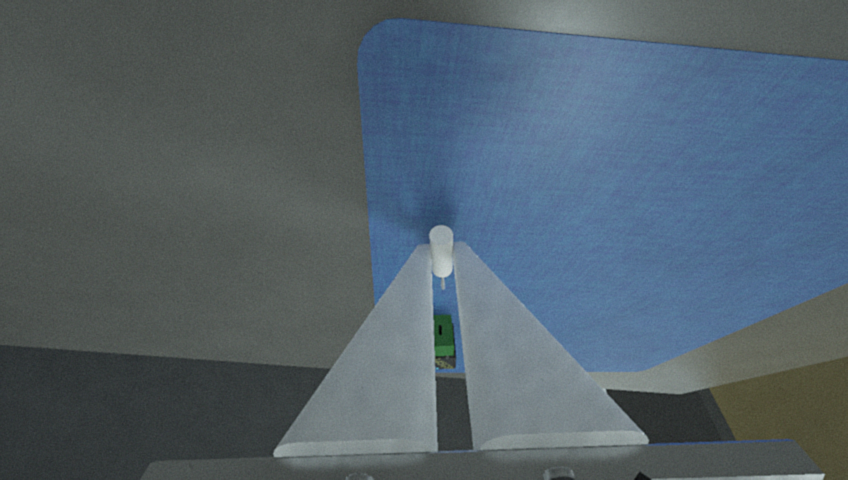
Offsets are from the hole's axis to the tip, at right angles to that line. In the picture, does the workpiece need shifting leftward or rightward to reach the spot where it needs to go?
It needs shifting leftward.
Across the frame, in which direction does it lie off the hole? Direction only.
right
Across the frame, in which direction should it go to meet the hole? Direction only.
left
